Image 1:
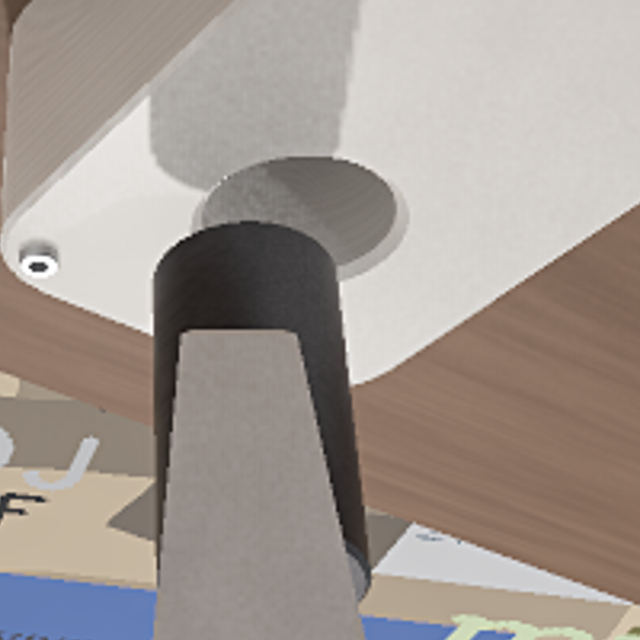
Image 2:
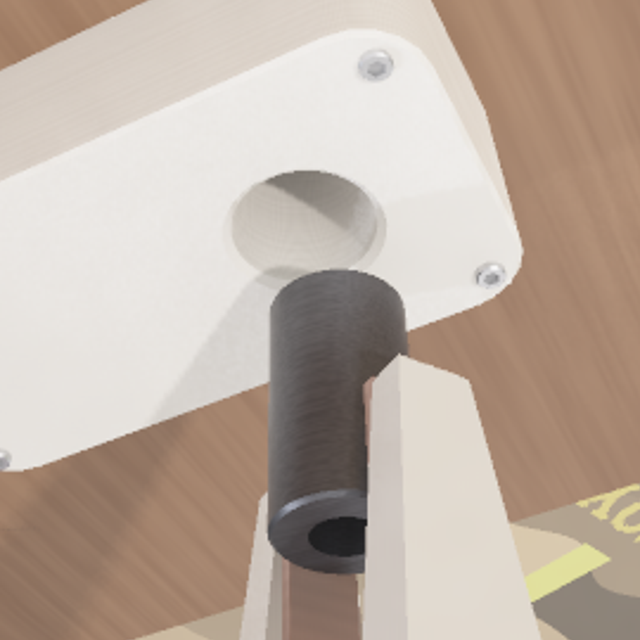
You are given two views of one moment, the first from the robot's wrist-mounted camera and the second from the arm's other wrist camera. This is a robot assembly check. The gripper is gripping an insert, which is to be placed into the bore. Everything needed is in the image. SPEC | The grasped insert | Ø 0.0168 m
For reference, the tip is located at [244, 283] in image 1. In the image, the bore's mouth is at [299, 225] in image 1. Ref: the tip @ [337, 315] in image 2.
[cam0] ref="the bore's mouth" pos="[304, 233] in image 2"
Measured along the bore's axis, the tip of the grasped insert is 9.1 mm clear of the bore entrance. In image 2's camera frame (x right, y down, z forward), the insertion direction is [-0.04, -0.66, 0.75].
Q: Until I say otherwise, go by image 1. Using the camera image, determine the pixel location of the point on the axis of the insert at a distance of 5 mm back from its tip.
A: [247, 327]
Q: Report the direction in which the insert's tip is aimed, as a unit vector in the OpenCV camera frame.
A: [0.00, -0.71, 0.70]
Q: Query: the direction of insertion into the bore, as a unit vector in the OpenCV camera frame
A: [0.00, -0.77, 0.64]
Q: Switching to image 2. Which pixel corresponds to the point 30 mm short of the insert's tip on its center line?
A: [345, 529]
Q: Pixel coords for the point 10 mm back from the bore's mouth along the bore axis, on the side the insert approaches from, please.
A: [308, 288]
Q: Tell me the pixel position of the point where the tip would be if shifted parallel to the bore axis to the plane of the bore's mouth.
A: [332, 265]
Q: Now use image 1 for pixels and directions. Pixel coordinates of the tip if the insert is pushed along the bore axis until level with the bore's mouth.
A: [240, 205]
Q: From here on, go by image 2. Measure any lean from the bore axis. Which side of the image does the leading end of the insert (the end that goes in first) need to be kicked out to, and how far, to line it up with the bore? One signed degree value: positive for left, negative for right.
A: 2°
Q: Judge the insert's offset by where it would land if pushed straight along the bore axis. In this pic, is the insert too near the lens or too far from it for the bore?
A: Too far
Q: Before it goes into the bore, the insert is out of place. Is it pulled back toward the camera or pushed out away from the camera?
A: Pushed out
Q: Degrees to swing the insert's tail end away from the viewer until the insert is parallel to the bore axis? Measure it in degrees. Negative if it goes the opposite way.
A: -4
